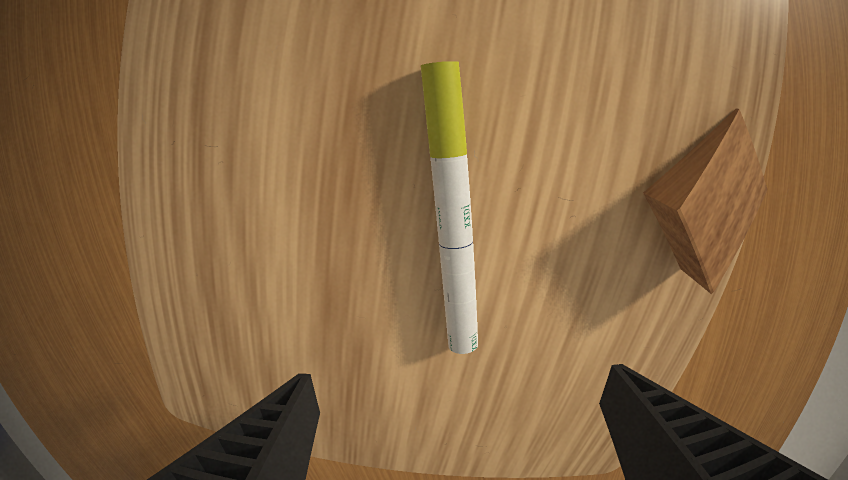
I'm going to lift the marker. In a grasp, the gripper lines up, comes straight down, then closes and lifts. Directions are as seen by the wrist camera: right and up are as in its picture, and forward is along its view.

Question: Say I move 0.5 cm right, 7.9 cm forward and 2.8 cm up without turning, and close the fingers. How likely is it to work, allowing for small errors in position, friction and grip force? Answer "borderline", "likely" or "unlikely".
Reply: likely

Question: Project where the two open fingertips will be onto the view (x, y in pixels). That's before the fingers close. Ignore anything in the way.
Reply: (366, 280) and (547, 277)

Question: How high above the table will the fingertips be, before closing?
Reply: 0.7 cm
